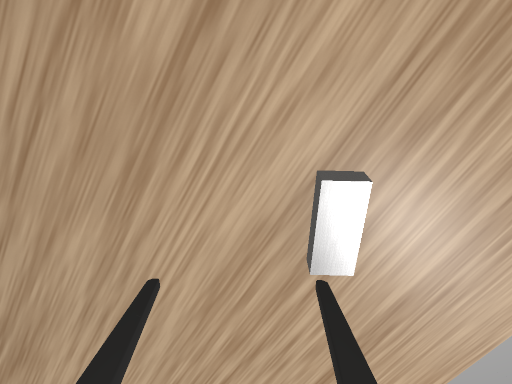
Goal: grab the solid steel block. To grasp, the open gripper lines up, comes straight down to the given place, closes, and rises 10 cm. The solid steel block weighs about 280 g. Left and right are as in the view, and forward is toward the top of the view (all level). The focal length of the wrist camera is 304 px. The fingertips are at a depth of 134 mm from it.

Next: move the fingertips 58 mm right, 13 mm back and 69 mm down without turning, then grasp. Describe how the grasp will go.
It's held firmly, and lifts cleanly.

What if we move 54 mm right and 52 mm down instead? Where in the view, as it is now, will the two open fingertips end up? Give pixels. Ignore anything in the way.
(275, 223) and (391, 224)

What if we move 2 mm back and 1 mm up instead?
(159, 287) and (315, 288)

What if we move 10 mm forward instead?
(156, 265) and (317, 266)

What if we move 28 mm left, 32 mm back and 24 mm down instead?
(130, 298) and (253, 299)

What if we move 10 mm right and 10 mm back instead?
(184, 300) and (335, 302)

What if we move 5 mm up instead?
(156, 290) and (317, 292)

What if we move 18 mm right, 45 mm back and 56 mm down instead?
(219, 277) and (322, 278)
